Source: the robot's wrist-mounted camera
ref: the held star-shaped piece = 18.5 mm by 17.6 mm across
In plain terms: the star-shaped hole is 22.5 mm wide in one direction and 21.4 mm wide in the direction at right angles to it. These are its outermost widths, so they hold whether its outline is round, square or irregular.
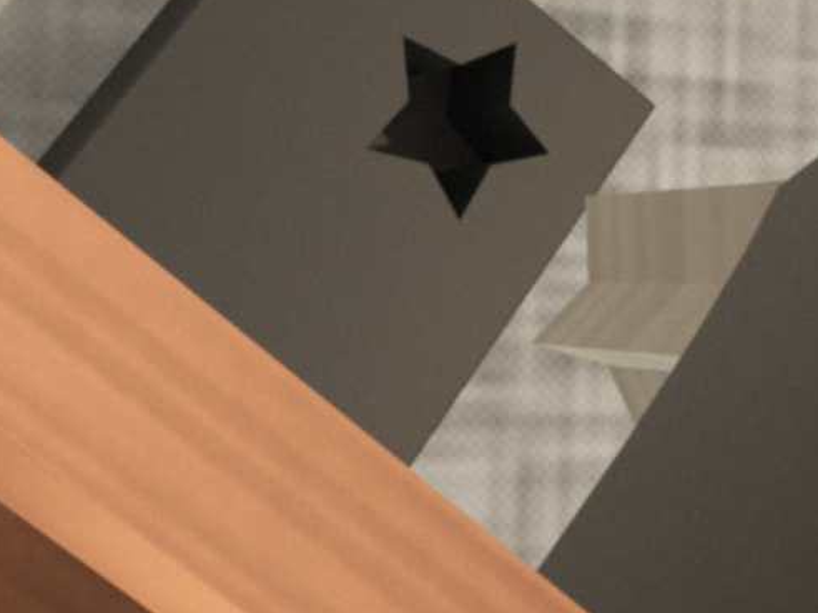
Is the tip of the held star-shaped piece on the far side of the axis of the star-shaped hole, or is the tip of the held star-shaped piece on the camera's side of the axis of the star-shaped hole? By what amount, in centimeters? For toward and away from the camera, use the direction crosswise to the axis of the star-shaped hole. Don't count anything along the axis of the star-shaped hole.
camera's side, 1.7 cm
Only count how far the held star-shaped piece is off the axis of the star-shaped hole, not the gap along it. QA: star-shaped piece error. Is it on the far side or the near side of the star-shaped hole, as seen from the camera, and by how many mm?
Near side, 17 mm
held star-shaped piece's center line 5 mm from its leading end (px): [679, 309]
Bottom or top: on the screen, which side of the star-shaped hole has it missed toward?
bottom
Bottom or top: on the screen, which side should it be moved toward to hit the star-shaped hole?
top
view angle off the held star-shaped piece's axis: 25°
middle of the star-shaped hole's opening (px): [460, 120]
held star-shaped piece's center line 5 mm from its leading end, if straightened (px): [679, 309]
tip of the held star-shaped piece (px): [649, 308]
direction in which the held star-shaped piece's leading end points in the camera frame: [-0.52, 0.05, 0.85]
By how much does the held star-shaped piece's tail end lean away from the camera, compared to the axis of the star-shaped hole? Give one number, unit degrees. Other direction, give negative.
0
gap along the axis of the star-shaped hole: 8.3 cm
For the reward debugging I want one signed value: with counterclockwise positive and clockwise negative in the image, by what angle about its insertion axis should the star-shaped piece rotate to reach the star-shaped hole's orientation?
4°
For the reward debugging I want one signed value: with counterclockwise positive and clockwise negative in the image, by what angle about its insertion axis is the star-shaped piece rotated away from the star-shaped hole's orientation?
-4°
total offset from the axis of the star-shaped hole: 2.5 cm
